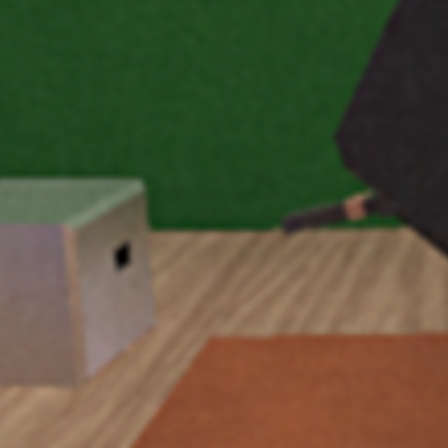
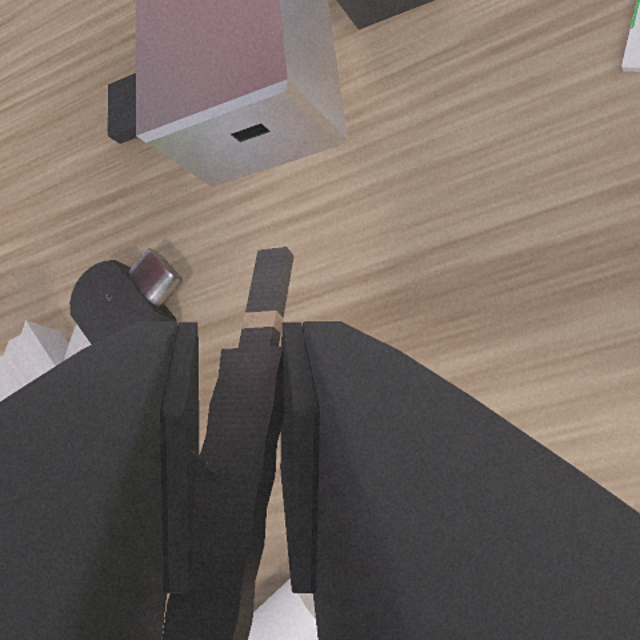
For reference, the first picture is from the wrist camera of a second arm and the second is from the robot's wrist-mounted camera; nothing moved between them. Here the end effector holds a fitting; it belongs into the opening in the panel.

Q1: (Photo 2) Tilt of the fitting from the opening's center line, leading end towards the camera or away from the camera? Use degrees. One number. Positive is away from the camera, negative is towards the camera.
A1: 9.4
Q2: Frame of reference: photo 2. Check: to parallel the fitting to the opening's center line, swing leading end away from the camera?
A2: No
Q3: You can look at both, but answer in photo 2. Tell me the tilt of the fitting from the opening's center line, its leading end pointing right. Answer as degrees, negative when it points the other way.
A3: 13.6
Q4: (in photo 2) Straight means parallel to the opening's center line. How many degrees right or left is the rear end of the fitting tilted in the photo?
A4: 13.6° left.
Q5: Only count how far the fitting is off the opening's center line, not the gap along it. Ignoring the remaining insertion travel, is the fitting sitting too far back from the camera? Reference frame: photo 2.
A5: No.
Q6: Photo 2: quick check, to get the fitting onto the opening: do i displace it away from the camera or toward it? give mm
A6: away from the camera, 4.1 mm
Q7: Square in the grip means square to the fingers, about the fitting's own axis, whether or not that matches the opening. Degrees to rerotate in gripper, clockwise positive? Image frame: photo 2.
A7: +28.7°
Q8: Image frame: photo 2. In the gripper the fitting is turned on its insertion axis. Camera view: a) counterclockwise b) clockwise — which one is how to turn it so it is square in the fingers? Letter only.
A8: b
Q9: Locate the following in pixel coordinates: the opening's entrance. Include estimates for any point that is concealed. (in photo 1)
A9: (122, 257)
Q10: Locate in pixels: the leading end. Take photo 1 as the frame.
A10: (289, 223)
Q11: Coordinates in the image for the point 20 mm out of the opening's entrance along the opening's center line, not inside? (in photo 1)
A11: (302, 258)
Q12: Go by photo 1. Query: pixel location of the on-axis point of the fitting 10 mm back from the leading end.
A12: (373, 203)
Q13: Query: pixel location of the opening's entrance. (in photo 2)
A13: (250, 133)
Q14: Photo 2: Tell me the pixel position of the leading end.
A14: (275, 252)
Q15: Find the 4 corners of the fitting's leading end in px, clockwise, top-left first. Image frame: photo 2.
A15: (257, 249), (287, 246), (294, 254), (264, 258)
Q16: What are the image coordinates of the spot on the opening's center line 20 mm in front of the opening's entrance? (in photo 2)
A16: (262, 285)
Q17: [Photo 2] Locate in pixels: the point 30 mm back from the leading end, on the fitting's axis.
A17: (222, 541)
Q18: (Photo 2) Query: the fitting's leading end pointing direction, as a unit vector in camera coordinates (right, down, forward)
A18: [0.18, -0.80, 0.57]
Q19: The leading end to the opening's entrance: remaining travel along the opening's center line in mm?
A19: 17.7 mm
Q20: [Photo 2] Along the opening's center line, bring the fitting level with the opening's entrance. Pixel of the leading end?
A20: (263, 114)
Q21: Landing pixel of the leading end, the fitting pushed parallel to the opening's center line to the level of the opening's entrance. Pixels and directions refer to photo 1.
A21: (132, 223)
